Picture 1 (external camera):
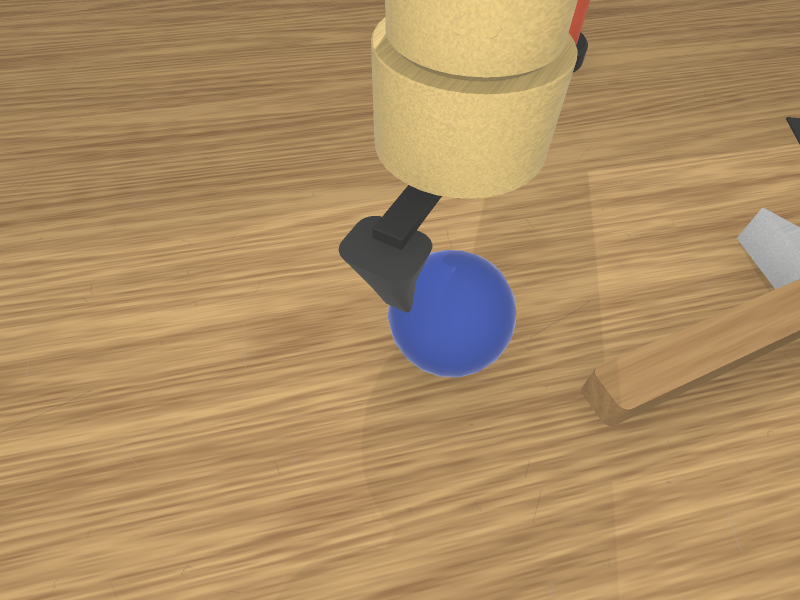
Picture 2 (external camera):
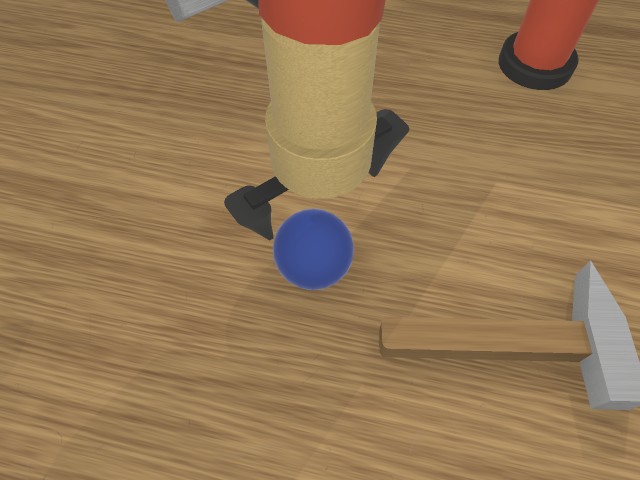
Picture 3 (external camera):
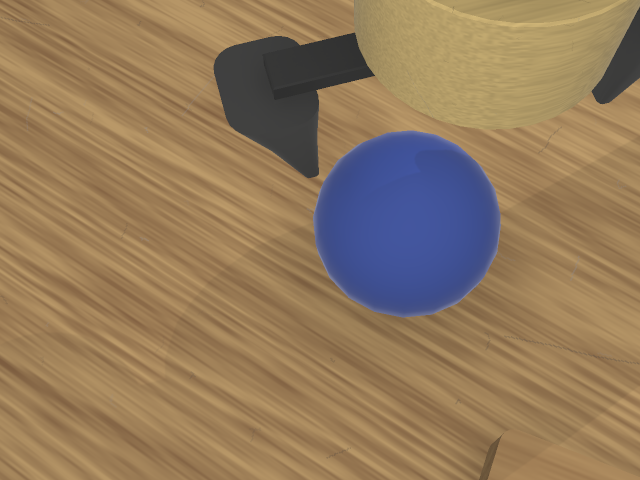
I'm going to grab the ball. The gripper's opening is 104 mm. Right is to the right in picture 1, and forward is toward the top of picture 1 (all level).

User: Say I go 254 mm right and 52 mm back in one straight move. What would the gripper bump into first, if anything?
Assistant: Nothing
